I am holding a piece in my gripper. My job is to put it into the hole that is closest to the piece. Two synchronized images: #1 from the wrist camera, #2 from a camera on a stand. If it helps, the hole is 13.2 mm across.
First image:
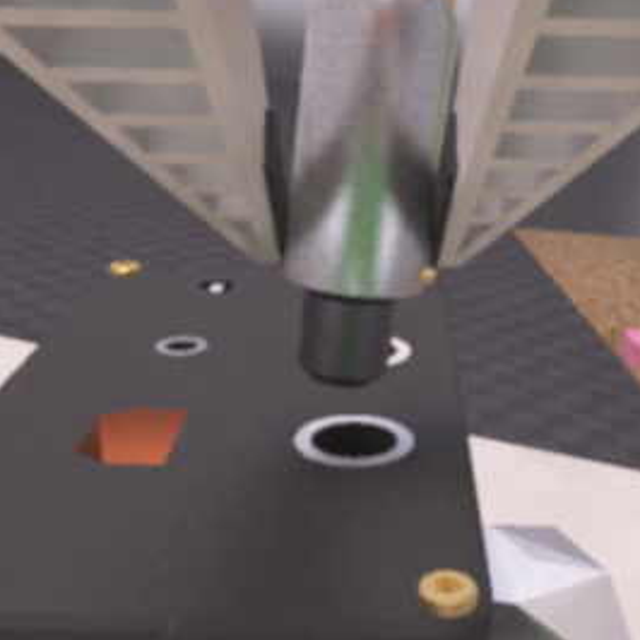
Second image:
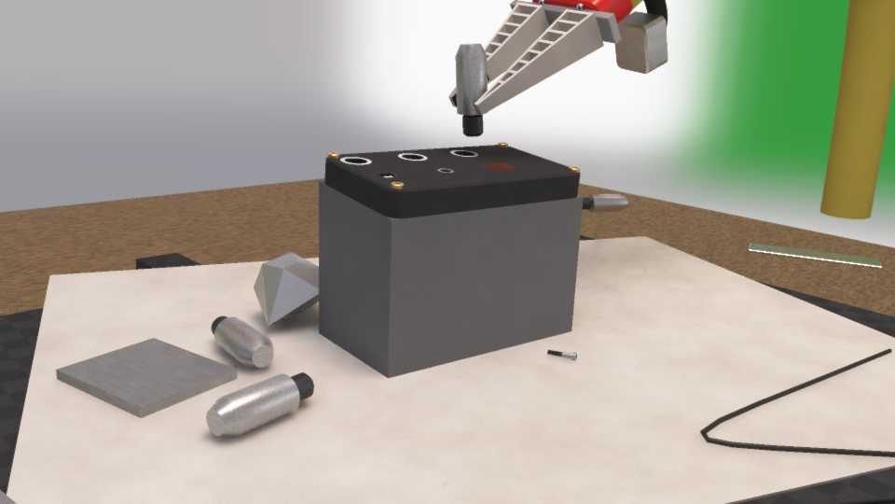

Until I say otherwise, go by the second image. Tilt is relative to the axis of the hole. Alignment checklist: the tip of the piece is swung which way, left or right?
right
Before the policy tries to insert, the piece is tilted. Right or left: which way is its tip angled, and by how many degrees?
Right, 8 degrees
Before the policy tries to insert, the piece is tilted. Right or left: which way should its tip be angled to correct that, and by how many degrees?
Left, 8 degrees
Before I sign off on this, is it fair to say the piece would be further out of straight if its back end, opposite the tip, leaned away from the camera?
Yes
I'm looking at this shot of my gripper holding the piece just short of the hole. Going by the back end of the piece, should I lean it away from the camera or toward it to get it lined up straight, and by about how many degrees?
Toward the camera, 2°
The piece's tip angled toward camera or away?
toward
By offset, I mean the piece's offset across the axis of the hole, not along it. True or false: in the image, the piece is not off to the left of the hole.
True
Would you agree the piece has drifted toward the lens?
No
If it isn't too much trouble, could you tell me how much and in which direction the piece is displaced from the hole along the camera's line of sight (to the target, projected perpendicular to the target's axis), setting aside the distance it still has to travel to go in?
1.2 mm away from the camera
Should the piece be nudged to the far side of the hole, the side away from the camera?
No
